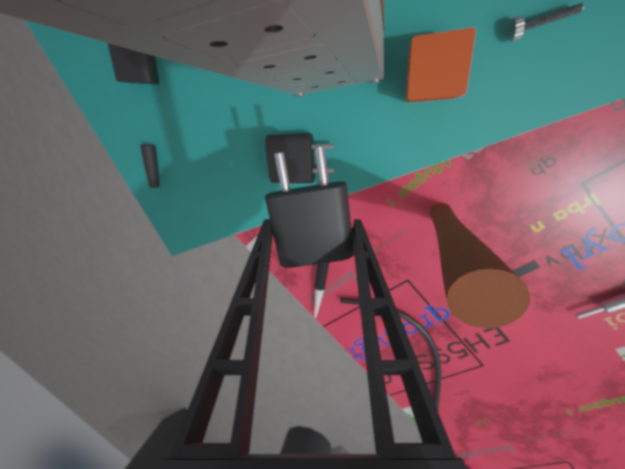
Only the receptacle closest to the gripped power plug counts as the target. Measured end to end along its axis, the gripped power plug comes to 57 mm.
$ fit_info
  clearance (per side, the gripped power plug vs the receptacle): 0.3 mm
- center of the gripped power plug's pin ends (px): [298, 149]
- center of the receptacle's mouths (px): [289, 62]
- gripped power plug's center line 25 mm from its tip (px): [307, 201]
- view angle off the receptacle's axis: 77°
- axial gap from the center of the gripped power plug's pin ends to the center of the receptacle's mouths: 35.4 mm
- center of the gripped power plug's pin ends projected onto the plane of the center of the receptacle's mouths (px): [286, 60]
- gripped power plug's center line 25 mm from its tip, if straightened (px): [305, 201]
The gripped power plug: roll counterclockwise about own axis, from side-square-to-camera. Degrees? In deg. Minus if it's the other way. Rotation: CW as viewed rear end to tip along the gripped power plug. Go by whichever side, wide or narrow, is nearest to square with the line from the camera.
3
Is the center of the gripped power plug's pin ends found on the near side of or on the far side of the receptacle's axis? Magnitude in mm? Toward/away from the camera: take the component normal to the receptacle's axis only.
3.6 mm to the near side
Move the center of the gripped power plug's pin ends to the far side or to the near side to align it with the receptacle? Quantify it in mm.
3.6 mm to the far side
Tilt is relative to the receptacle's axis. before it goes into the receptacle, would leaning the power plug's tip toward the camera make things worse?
no
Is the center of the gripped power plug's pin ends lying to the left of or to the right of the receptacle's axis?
left
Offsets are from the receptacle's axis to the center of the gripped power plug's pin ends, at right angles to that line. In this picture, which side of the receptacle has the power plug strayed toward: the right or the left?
It has strayed toward the left.
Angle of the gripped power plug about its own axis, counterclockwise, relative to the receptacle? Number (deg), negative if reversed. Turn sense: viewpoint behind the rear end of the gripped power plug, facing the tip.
-16
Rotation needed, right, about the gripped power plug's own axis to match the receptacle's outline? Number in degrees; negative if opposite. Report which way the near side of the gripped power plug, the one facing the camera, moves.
-16
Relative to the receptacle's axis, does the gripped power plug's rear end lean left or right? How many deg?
2° right
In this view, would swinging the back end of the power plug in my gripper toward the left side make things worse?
No
